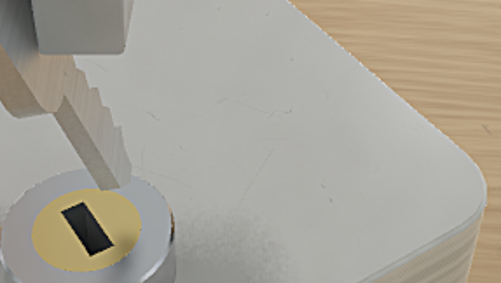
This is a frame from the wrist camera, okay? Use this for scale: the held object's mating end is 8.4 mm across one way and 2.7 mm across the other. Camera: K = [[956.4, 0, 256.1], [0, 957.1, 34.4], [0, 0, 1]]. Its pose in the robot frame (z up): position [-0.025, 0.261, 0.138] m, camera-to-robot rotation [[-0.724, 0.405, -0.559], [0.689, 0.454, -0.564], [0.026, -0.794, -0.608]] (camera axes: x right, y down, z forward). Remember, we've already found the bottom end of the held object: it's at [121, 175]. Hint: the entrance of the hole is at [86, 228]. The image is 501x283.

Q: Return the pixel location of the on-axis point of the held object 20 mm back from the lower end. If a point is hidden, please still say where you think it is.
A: [64, 78]
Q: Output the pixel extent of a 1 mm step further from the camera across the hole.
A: 5.7
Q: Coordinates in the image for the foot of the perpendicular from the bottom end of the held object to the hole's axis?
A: [82, 194]
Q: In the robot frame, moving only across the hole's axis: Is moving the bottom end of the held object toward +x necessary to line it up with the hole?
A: yes
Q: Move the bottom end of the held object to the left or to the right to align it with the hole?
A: left
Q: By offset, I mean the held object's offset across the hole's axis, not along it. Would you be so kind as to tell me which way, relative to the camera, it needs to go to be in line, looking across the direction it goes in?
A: Toward the camera
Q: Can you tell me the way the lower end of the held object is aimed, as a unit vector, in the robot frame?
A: [-0.29, 0.08, -0.95]
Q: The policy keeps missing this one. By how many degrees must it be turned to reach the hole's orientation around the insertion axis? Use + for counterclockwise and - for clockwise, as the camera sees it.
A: 33.8°
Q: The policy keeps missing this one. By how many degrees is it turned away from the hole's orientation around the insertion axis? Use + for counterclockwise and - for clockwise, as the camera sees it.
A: -33.8°
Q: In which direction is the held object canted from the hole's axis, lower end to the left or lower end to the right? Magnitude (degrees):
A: 16.7° right
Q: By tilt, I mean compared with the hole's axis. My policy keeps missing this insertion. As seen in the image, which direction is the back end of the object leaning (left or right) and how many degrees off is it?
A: Left, 16.7 degrees
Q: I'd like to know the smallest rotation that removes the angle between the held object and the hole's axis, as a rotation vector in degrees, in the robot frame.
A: [-4, -17, 0]
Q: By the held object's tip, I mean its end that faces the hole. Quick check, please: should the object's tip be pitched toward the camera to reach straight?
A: Yes
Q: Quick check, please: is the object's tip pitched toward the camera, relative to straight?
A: No
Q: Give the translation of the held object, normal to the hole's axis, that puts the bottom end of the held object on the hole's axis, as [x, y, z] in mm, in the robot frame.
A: [5.7, -0.8, 0.0]
